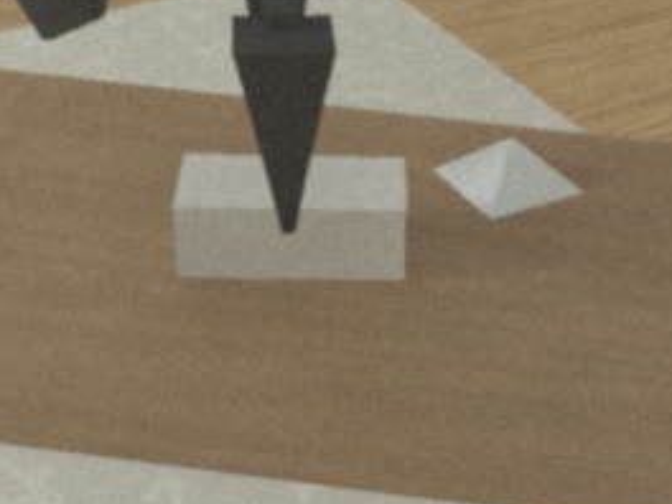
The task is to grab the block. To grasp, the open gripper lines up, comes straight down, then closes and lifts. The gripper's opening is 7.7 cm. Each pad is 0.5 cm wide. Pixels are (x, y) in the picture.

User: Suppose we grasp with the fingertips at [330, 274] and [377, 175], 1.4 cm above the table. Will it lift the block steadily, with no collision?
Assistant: Yes
